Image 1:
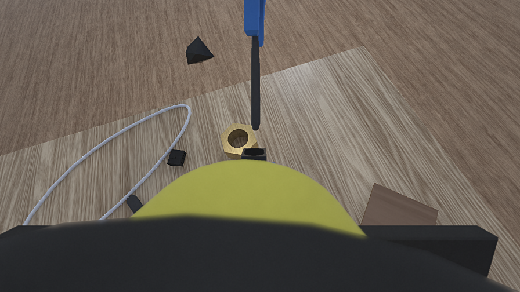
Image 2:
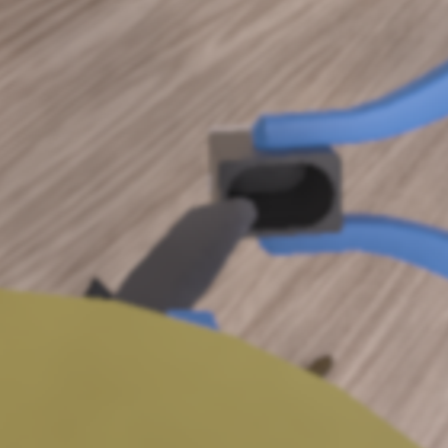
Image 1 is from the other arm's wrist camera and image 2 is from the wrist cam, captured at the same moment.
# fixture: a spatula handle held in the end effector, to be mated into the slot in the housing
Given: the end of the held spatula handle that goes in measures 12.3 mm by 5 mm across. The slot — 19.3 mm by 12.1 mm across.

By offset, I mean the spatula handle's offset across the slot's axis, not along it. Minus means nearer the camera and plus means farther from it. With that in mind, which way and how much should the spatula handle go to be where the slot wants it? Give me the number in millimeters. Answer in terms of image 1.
-11 mm
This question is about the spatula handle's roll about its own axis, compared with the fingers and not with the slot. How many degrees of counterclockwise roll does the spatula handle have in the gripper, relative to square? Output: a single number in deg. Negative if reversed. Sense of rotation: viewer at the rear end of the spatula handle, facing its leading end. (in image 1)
16
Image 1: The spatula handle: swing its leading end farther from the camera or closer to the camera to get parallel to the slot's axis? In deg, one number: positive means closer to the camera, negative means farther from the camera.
-14
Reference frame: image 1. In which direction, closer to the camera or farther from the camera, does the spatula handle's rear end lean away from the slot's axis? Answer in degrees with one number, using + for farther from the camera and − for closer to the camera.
14
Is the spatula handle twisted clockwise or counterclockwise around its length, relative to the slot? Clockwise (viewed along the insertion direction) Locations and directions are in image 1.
Counterclockwise
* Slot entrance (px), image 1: (254, 151)
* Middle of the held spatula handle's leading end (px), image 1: (255, 129)
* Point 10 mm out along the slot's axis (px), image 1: (254, 135)
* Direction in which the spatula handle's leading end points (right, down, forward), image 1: [0.01, 1.00, -0.04]
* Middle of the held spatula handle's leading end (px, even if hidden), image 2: (223, 211)
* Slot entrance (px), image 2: (280, 197)
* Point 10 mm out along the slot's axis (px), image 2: (287, 208)
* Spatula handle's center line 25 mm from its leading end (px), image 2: (192, 250)
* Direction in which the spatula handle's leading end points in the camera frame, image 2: [0.30, -0.25, 0.92]
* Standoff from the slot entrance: 0.012 m
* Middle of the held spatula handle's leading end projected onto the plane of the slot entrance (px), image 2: (218, 197)
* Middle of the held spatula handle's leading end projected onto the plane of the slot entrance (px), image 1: (255, 147)
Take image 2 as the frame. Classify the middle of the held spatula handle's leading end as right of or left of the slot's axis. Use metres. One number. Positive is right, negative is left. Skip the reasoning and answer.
-0.011
